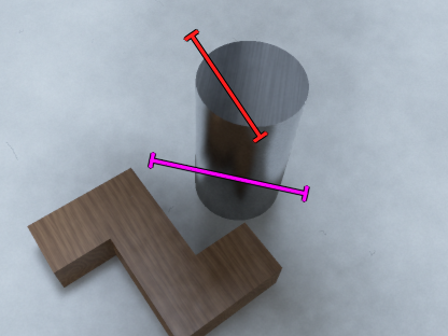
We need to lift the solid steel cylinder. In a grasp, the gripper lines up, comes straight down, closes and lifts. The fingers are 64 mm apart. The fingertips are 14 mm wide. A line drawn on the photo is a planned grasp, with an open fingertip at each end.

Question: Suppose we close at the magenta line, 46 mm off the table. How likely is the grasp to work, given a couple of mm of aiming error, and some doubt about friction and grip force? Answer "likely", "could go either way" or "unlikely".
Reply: unlikely
